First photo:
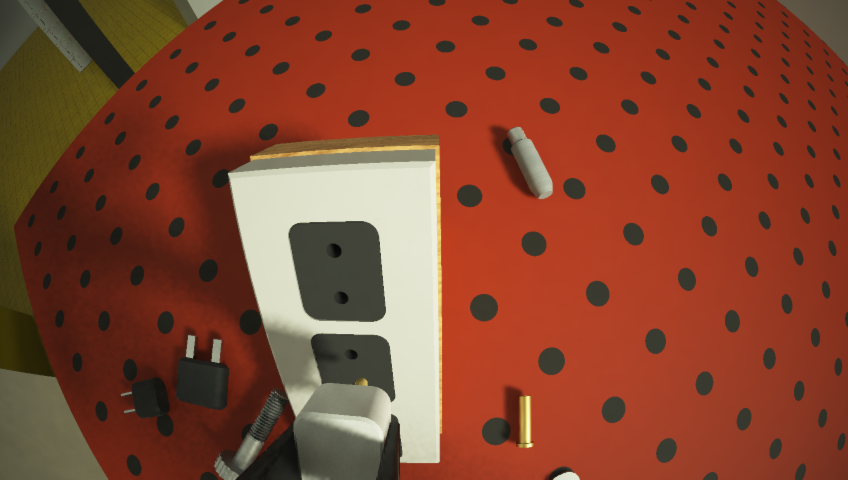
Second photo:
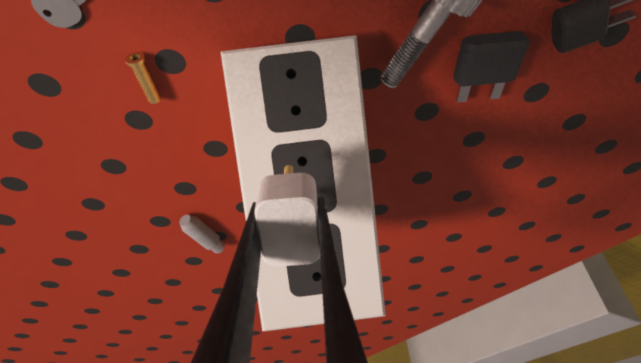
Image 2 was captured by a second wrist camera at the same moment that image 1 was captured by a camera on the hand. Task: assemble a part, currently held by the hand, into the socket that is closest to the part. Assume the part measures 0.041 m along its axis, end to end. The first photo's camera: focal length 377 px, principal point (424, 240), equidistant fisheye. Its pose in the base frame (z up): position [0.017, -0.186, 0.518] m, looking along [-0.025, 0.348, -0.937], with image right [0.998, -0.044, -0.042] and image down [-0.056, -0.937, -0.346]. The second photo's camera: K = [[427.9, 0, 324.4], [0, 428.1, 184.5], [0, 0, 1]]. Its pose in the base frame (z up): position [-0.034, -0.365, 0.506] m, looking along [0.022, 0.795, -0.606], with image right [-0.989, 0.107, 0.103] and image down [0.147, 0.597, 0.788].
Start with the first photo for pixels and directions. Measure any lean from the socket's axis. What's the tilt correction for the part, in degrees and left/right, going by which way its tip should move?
4.8° left
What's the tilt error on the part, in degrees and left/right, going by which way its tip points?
4.8° right
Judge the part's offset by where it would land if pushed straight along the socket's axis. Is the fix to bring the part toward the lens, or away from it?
Away from the lens, 1.8 mm.
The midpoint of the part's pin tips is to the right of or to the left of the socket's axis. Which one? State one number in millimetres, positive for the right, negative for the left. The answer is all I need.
6.2
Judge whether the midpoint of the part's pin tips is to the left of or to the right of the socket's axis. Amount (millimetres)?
Right, 6.2 mm
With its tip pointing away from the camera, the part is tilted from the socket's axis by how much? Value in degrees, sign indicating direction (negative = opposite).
21.5
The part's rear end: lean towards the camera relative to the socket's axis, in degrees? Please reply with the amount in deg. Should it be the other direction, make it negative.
21.5
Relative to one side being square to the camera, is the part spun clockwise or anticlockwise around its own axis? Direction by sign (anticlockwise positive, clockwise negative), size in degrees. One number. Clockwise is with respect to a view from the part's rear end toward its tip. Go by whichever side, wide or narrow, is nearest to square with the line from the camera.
19.4
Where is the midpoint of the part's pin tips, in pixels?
(362, 405)
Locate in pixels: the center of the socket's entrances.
(354, 371)
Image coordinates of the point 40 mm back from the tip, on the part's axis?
(339, 465)
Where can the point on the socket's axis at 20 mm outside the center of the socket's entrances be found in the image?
(345, 407)
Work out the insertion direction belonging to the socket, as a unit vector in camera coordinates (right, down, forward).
[0.03, -0.41, 0.91]
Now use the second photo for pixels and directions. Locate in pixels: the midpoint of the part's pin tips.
(290, 185)
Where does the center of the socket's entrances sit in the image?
(304, 178)
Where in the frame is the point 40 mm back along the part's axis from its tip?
(288, 233)
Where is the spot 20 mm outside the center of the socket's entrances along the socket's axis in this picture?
(303, 184)
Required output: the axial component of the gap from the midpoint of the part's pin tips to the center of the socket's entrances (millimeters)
18.5 mm
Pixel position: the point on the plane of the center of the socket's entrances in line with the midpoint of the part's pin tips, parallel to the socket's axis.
(292, 180)
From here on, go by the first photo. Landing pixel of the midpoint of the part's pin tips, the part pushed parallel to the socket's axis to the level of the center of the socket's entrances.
(369, 372)
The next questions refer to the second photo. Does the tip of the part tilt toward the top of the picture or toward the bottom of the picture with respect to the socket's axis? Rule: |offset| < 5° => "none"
Up
